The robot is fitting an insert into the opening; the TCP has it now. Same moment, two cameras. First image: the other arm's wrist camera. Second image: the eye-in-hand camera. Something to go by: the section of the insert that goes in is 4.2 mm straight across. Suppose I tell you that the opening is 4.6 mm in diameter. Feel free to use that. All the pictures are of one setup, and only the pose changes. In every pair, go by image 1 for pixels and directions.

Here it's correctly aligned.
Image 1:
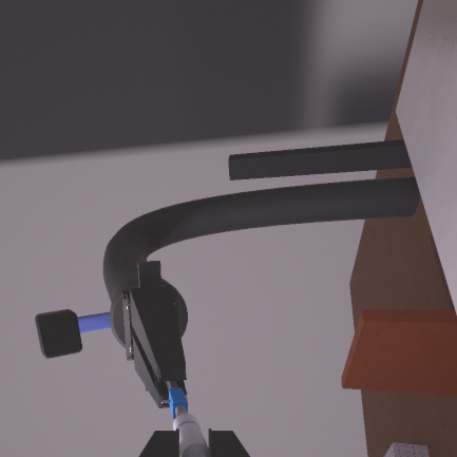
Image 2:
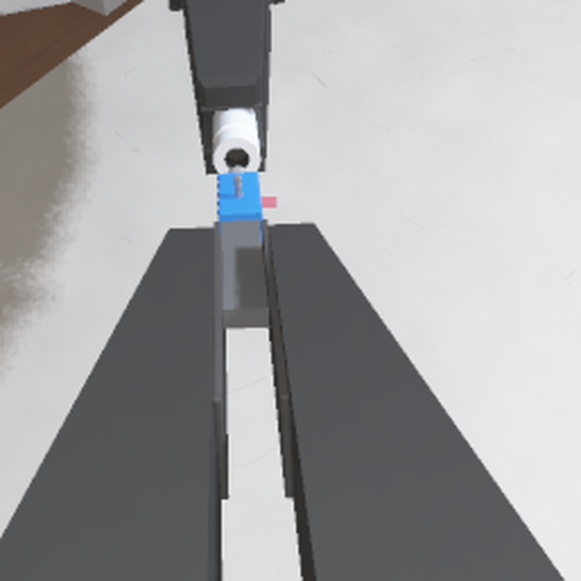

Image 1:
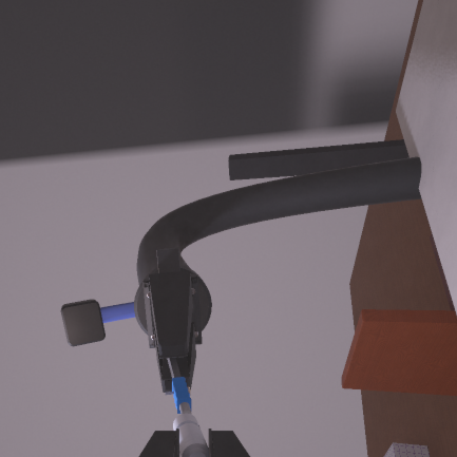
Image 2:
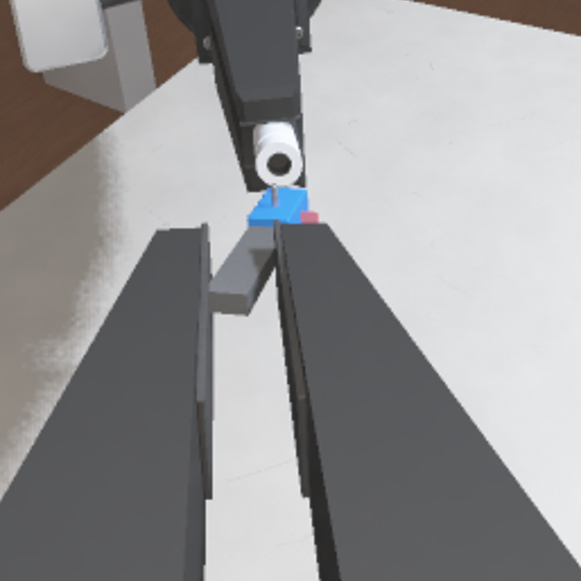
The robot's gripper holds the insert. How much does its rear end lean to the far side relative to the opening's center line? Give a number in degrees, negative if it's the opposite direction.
-16

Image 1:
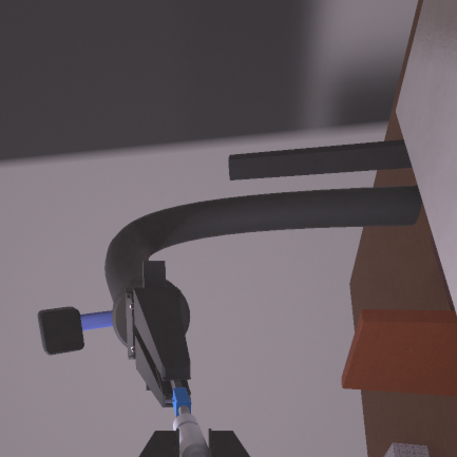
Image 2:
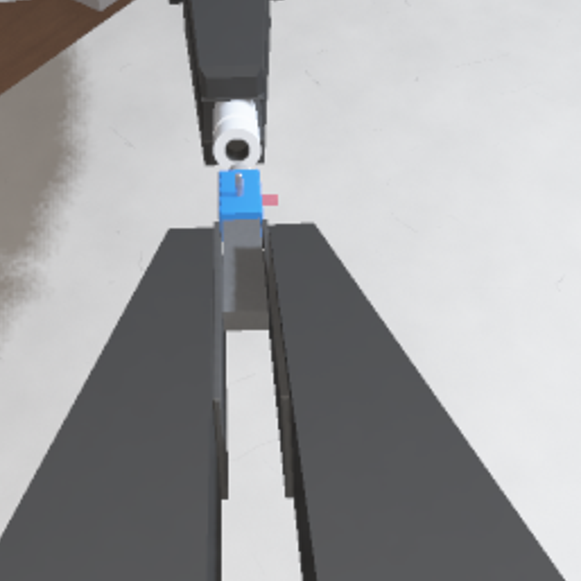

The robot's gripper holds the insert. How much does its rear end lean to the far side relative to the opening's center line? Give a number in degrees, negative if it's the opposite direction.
0

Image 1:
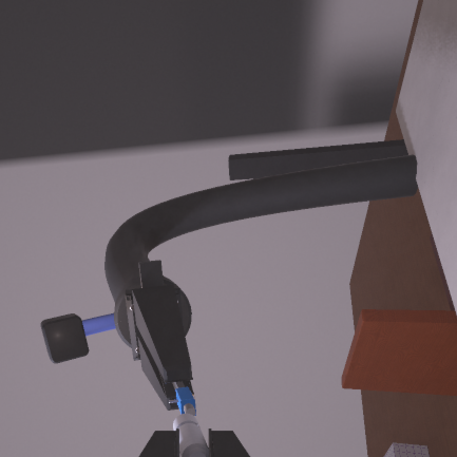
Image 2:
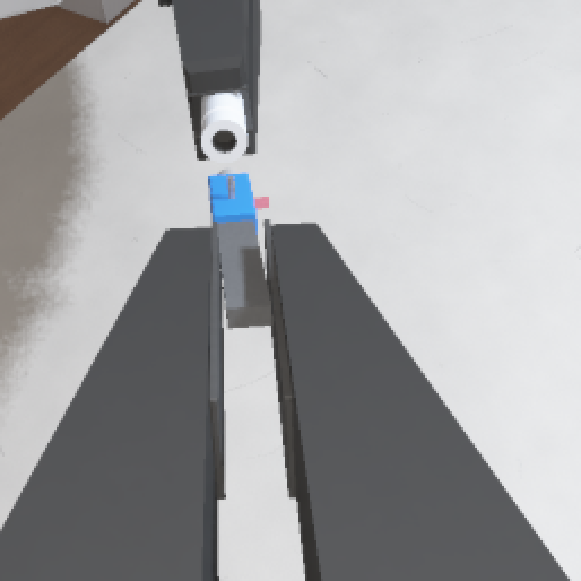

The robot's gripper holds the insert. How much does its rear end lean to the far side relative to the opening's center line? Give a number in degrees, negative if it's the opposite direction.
2

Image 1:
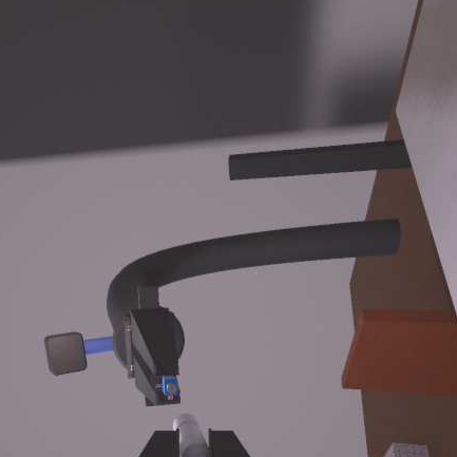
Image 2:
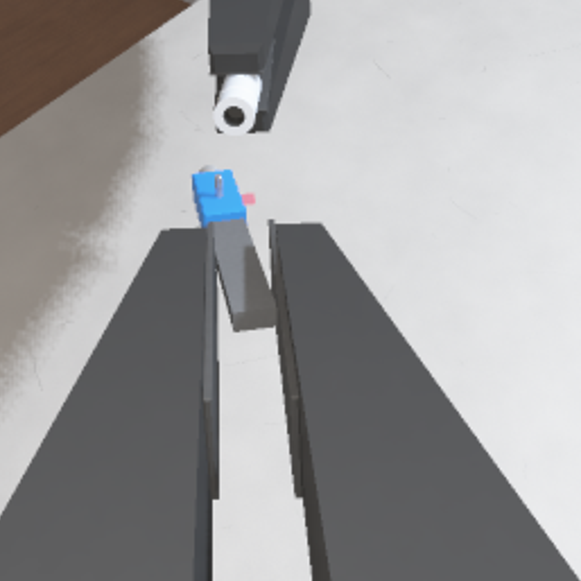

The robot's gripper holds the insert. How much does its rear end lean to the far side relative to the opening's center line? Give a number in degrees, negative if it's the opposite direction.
15

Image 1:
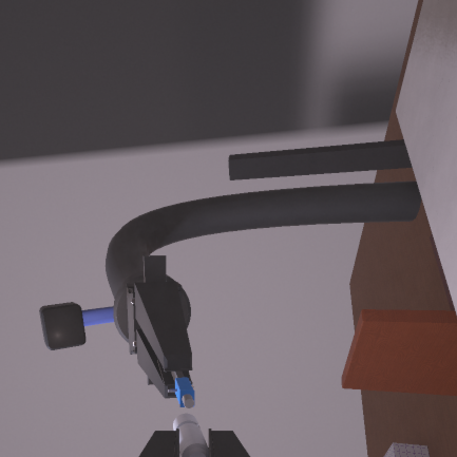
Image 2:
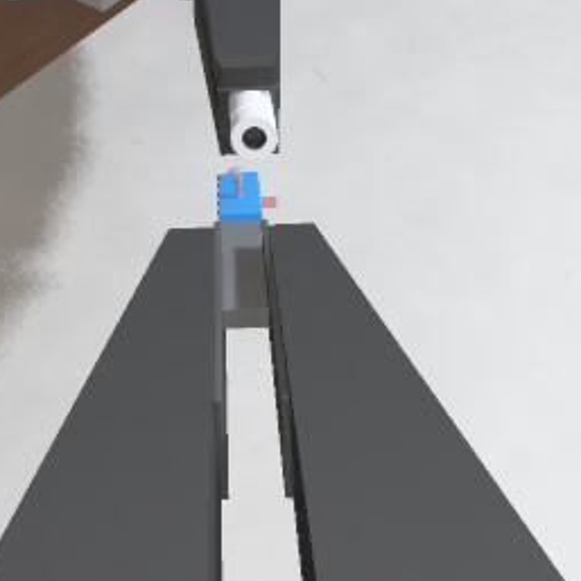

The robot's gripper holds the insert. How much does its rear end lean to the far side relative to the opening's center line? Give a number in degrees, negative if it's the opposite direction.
0
